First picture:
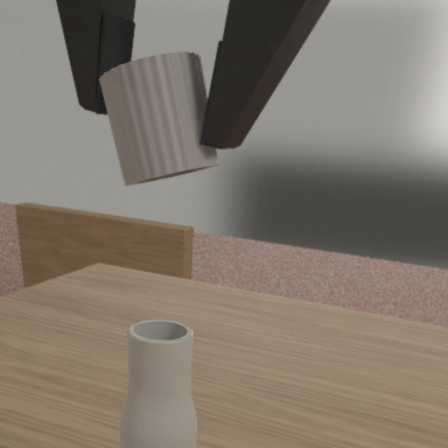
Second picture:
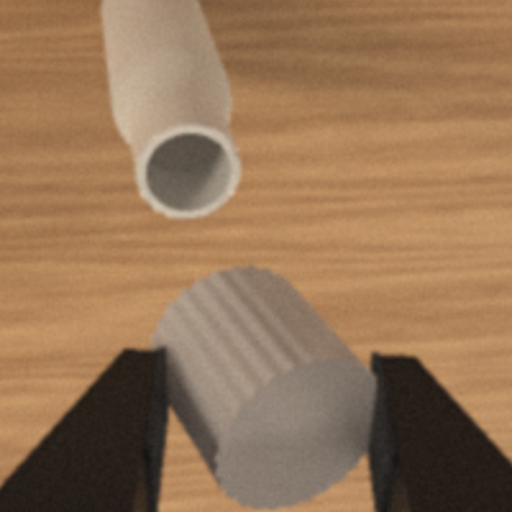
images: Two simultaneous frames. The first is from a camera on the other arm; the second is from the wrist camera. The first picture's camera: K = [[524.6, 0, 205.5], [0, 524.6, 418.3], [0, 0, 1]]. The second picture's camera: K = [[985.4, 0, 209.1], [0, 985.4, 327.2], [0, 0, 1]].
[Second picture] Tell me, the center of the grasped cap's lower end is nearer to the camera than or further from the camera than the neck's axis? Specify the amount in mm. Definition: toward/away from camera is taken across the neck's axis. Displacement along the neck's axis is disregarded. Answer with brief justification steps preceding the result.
The second picture: leading end at (226, 338), neck at (188, 173)
The first picture: leading end at (171, 175), neck at (160, 330)
Let g be the gap along the axis, d the offset away from the second picture's camera, and s the offset to the right in the second picture
s ≈ -0.2 mm
In the second picture it looks 25.0 mm out along the axis: 0.46 g + 0.89 d = 25.0
In the first picture it looks 39.9 mm out along the axis: 0.94 g + 0.34 d + 0.09 s = 39.9
Solving: g = 39.7 mm, d = 7.6 mm
Answer: Further, 7.6 mm
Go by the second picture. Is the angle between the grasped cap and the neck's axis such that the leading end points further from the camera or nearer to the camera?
Nearer
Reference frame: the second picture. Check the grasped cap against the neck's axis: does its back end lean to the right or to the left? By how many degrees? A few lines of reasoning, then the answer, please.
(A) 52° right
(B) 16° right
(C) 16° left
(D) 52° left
Leading end at (226, 338)
20 mm back along its center line: (288, 420)
If it were straight, that would be at (247, 427)
The difference has a component of 41.5 px to the right
At about 7.52 px/mm, that's 41.5 / 7.52 = 5.5 mm
Its back end leans asin(5.5 / 20) = 16° that way, so its leading end points to the left
Answer: B
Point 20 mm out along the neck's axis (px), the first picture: (162, 259)
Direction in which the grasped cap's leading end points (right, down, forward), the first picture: [0.20, 0.90, 0.39]
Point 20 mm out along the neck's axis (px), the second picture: (202, 229)
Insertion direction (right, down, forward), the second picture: [-0.12, -0.58, 0.81]
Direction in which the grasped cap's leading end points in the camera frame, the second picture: [-0.40, -0.54, 0.74]
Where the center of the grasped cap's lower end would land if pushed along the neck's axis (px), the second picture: (196, 209)
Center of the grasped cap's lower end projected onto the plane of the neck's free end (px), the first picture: (168, 322)
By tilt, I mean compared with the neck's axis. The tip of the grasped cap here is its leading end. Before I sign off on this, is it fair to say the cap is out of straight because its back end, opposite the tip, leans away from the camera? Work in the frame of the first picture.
Yes
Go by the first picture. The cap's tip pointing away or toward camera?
toward
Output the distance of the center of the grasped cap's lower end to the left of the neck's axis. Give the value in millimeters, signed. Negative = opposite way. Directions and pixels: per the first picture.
-2.0
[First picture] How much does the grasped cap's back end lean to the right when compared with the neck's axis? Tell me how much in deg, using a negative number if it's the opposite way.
-15
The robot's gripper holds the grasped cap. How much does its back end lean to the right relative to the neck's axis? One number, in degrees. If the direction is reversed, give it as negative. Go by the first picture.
-15
